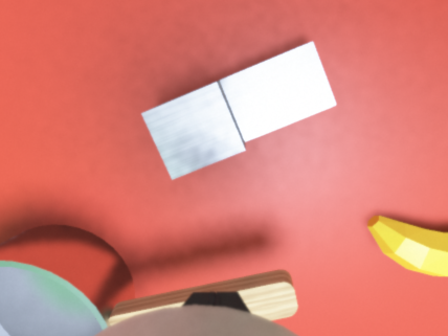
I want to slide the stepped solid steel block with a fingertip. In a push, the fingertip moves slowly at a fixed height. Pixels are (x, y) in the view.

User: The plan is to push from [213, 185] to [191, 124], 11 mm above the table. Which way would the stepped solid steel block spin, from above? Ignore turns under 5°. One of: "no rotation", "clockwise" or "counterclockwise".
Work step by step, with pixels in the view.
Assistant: In the view, it goes mostly up.
The center of mass is at [226, 114].
The push's line passes left of the center of mass.
Pushing up, left of the center of mass, turns it clockwise.
Answer: clockwise
